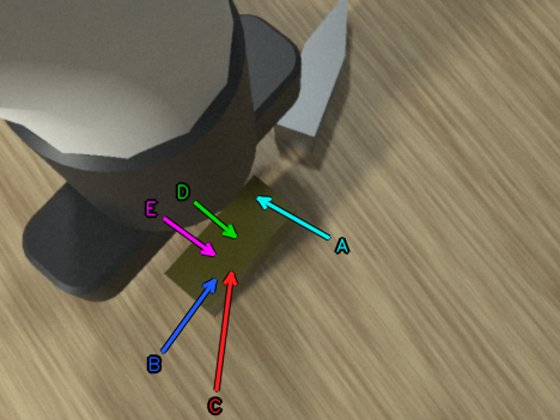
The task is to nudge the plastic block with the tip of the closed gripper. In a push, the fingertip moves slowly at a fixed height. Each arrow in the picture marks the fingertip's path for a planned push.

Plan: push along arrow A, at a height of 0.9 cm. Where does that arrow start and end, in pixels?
From (328, 237) to (259, 198)

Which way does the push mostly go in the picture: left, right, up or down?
left

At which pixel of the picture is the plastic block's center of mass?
(233, 248)

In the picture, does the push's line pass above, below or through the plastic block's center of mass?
Above it

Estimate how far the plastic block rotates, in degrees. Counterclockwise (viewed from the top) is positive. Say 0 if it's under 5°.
45
